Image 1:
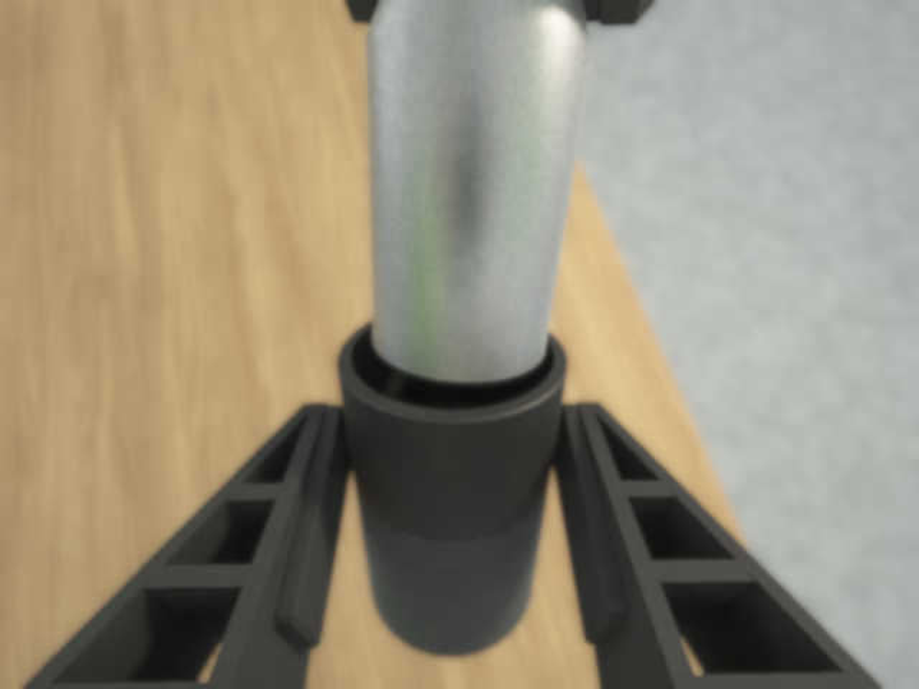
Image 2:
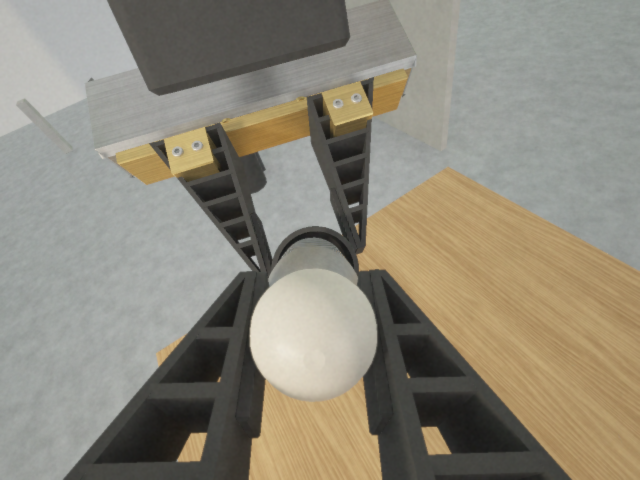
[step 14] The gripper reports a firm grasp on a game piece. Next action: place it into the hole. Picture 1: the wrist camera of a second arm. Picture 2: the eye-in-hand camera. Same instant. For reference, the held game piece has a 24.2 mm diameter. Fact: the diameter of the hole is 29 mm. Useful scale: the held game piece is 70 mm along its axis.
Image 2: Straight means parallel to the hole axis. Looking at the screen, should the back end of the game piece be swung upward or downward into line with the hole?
upward
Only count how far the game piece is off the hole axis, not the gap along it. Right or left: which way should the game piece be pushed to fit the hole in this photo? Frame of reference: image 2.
It should be pushed to the right.
